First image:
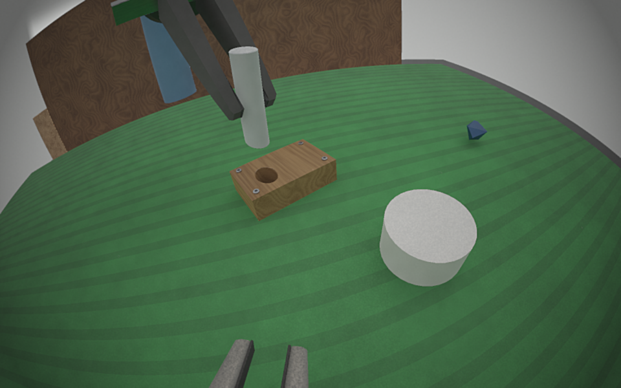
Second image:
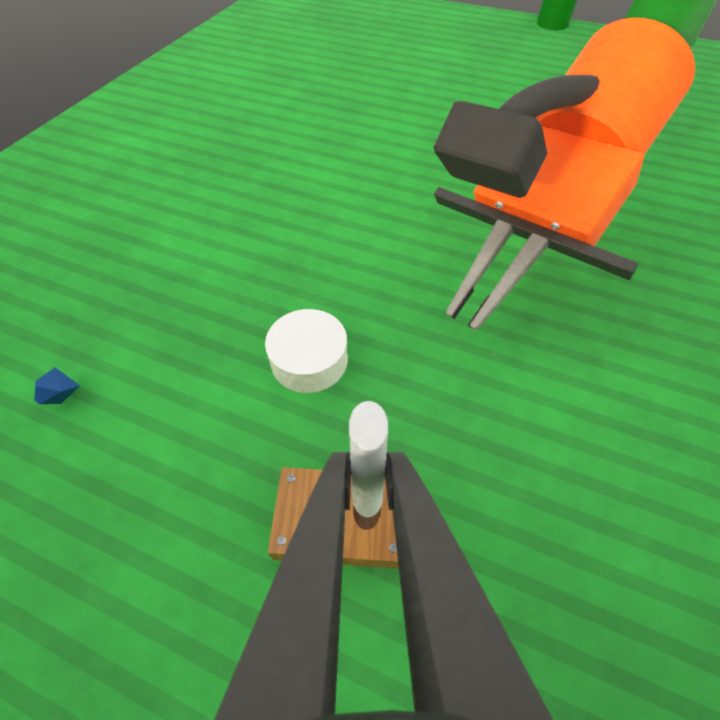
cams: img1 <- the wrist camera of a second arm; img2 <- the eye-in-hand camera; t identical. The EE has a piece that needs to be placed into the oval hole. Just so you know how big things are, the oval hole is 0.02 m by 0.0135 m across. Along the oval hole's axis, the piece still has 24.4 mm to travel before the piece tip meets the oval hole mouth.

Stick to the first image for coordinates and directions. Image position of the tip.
(257, 140)

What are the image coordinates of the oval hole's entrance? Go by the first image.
(266, 174)

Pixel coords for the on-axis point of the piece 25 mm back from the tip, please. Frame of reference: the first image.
(250, 103)

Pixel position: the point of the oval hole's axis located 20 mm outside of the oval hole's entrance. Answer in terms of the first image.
(259, 148)

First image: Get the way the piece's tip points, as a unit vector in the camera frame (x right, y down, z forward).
[0.02, 0.70, 0.72]

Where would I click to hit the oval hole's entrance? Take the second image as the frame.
(367, 507)

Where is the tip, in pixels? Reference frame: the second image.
(367, 495)

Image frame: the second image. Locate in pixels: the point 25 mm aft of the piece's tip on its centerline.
(368, 467)

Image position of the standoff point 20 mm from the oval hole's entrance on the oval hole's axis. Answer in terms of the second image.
(367, 494)

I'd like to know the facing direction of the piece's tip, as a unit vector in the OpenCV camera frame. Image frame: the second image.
[0.01, 0.66, 0.75]

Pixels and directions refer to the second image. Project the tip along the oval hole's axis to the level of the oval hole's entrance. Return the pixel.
(366, 511)

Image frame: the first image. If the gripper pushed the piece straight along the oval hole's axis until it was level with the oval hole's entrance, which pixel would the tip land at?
(265, 173)

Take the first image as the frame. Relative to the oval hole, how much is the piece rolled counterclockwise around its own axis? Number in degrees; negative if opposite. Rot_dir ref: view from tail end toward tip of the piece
3

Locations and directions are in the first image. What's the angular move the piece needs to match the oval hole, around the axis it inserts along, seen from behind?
3 degrees clockwise

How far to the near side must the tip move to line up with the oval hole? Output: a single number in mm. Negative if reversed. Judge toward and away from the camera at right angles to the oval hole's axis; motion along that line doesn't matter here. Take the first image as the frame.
2

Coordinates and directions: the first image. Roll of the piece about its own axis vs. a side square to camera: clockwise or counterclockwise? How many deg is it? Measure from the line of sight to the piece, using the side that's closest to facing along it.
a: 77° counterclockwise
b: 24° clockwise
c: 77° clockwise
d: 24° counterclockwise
d

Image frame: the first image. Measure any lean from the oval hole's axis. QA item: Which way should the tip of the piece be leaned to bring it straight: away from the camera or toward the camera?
The tip should be leaned 6° toward the camera.

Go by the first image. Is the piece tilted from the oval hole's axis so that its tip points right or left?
left
